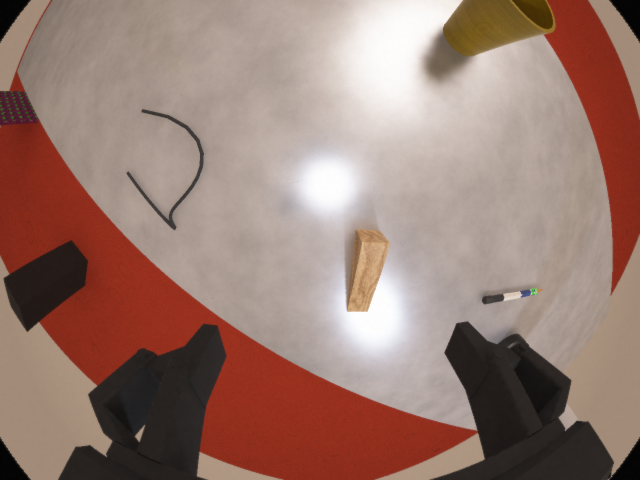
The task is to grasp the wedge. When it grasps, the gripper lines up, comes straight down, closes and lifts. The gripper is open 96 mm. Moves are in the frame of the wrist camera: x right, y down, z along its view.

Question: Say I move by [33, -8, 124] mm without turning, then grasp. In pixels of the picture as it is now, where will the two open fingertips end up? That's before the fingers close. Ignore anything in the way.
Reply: [312, 276] and [414, 276]

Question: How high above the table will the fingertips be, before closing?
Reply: 18 mm

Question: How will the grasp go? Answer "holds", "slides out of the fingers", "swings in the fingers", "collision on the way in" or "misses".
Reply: holds
